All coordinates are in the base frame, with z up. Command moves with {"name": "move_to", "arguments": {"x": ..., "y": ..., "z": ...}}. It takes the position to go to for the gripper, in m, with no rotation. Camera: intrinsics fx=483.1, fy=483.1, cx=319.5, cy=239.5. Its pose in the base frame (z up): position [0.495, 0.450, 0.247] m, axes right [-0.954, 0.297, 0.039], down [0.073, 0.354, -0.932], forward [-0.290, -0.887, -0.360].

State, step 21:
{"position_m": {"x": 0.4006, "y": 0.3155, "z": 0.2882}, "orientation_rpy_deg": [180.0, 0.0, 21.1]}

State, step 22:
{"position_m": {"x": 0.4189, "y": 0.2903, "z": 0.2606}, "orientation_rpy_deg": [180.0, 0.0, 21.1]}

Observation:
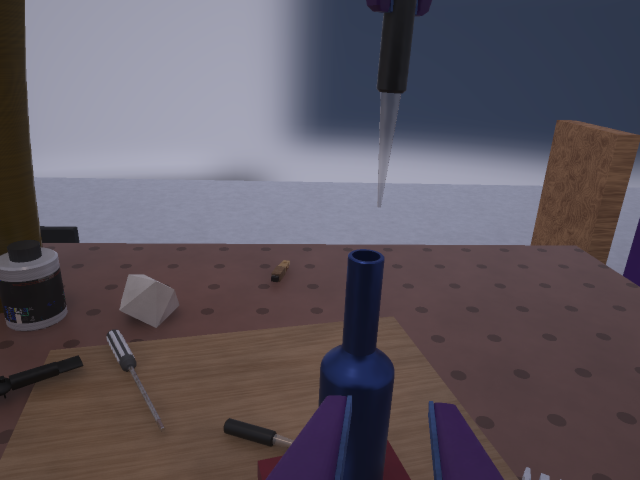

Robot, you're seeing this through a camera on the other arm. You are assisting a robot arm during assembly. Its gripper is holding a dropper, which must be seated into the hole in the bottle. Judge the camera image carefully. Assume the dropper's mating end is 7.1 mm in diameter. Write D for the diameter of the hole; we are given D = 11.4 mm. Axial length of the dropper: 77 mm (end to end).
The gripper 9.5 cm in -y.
{"name": "move_to", "arguments": {"x": 0.4189, "y": 0.1953, "z": 0.2606}}

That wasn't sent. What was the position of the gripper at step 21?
{"x": 0.4006, "y": 0.3155, "z": 0.2882}
